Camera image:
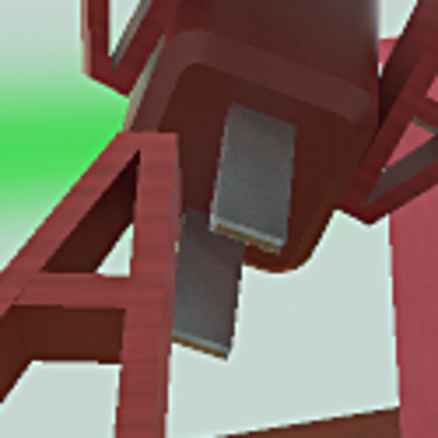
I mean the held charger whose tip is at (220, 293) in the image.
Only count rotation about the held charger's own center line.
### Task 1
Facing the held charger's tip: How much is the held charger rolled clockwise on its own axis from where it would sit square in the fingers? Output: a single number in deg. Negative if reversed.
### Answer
-9

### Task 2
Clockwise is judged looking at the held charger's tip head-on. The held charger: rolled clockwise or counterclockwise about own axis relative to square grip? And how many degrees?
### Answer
9 degrees counterclockwise
